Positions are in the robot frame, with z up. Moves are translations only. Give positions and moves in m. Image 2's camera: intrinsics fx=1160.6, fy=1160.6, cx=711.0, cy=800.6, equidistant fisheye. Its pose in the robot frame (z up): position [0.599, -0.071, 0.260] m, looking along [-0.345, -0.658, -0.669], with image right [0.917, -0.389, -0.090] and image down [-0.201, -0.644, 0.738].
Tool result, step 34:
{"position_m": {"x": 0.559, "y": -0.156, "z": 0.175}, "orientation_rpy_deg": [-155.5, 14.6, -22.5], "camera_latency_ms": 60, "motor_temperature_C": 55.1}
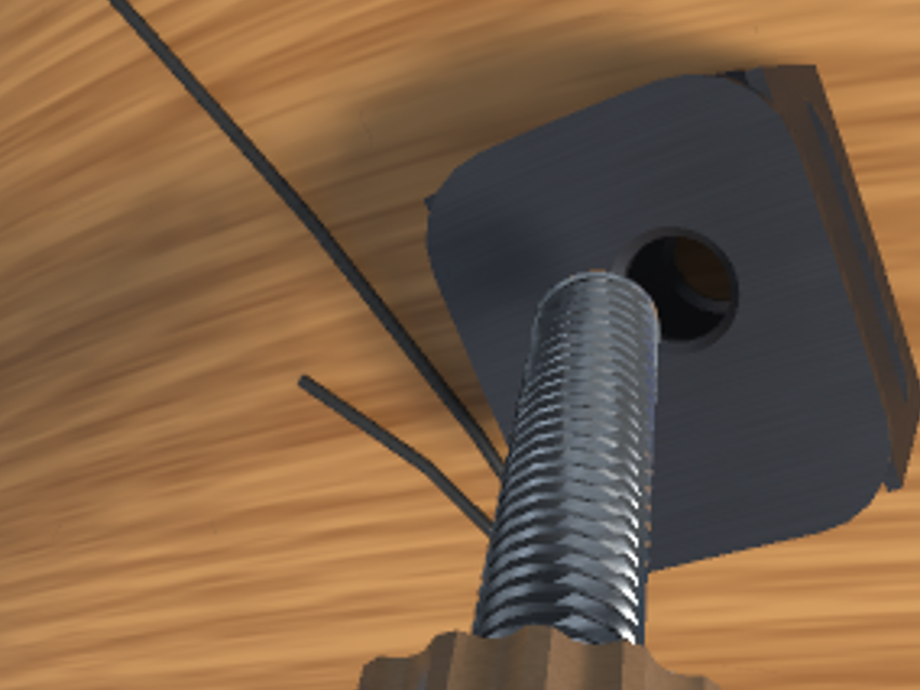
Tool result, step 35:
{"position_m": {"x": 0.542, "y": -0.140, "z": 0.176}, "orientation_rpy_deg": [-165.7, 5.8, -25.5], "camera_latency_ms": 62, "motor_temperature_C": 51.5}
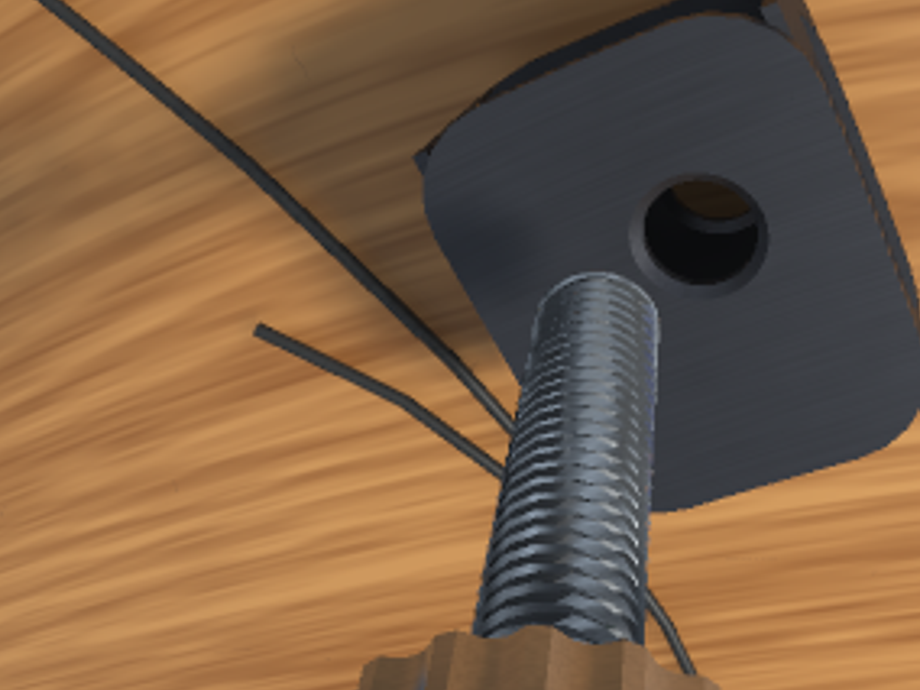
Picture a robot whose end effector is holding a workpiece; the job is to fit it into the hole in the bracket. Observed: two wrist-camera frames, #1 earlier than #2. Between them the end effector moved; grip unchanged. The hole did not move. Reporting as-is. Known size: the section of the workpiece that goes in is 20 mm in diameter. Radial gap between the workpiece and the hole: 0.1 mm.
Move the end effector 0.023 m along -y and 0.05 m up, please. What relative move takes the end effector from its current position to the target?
{"x": 0.000, "y": -0.023, "z": 0.050}
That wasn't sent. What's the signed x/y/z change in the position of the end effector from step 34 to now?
{"x": -0.017, "y": 0.016, "z": 0.001}
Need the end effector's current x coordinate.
0.542 m
